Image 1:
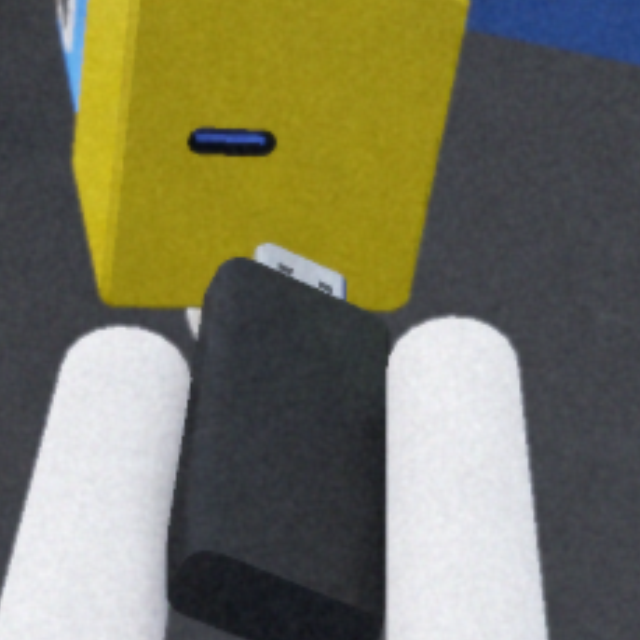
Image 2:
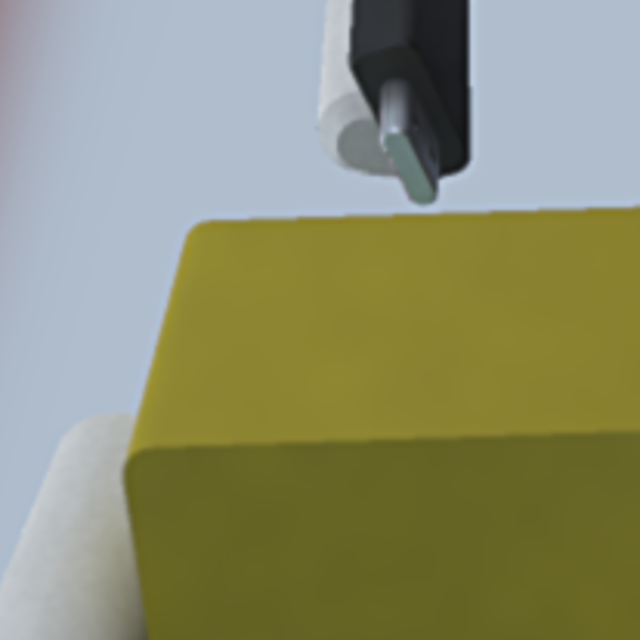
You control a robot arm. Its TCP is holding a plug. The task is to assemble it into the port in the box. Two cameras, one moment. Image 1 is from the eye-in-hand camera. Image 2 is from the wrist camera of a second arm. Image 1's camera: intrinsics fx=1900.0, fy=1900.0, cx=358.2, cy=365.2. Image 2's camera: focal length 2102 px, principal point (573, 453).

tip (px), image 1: (300, 269)
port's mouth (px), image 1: (232, 142)
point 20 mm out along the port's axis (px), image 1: (269, 249)
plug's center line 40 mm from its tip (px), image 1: (277, 578)
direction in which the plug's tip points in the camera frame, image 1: [0.01, -0.55, 0.84]
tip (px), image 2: (409, 169)
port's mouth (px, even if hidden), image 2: (455, 355)
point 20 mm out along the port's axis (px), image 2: (459, 223)
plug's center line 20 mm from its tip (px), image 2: (413, 24)
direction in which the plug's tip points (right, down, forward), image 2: [0.04, 0.72, -0.69]
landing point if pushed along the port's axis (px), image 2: (394, 359)
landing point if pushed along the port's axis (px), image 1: (239, 103)
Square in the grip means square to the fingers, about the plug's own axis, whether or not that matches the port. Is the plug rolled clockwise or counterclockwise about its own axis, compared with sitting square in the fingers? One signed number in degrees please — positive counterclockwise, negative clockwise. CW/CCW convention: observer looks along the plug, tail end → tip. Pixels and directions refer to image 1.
-30
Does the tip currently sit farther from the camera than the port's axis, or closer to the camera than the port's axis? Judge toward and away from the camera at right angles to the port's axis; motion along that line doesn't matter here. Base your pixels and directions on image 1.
closer
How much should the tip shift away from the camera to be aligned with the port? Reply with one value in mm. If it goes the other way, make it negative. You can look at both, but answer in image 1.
4
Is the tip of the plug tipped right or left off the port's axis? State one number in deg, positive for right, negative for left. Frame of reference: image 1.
12
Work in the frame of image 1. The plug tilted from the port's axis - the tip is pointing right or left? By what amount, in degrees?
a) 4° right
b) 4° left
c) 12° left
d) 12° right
d
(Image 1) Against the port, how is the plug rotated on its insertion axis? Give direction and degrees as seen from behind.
Clockwise 18°
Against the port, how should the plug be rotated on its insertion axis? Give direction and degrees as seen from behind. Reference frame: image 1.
Anticlockwise 18°
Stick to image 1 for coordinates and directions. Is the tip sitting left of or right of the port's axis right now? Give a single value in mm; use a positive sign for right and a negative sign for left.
2
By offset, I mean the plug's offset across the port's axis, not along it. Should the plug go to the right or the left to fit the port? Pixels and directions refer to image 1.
It should go to the left.
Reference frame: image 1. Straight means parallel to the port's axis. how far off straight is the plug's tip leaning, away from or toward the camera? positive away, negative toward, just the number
+6°
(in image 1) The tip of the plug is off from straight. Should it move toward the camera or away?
toward
